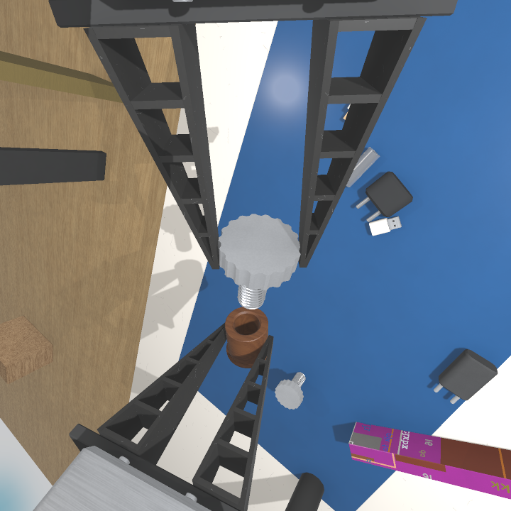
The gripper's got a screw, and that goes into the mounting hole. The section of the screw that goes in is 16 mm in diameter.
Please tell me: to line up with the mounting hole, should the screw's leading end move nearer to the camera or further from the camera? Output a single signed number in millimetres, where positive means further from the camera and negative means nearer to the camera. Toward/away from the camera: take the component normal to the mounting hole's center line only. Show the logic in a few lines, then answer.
Leading end at (251, 298), mounting hole at (246, 322)
Gap along the axis ≈ 28.6 mm
Pushed straight in, it lands at (252, 328)
Its miss has a component of 5.6 px nearer to the camera
Scale that way ≈ 1.28 px/mm
Offset = 5.6 / 1.28 = 4.4 mm
Final answer: +4.4

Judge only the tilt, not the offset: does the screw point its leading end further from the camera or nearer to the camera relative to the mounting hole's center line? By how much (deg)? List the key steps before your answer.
Leading end at (251, 298)
30 mm back along its center line: (256, 266)
If it were straight, that would be at (249, 259)
The difference has a component of 6.1 px nearer to the camera
At about 1.32 px/mm, that's 6.1 / 1.32 = 4.6 mm
Its tail end leans asin(4.6 / 30) = 9° that way, so its leading end points further from the camera
Final answer: Further, 9°

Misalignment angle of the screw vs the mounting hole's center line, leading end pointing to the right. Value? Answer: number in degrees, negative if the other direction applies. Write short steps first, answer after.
Leading end at (251, 298)
30 mm back along its center line: (256, 266)
If it were straight, that would be at (249, 259)
The difference has a component of 6.8 px to the right
At about 1.96 px/mm, that's 6.8 / 1.96 = 3.5 mm
Its tail end leans asin(3.5 / 30) = 7° that way, so its leading end points to the left
Final answer: -7

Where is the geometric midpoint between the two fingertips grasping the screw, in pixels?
(259, 262)

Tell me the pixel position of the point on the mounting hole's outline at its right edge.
(259, 321)

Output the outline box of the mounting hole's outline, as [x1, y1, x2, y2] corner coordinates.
[233, 312, 259, 333]

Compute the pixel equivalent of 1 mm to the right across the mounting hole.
1.5

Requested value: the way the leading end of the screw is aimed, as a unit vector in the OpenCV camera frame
[-0.10, 0.65, 0.75]

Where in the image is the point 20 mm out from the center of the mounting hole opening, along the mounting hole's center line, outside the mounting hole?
(245, 302)

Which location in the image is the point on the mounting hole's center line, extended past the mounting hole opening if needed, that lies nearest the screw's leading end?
(244, 293)
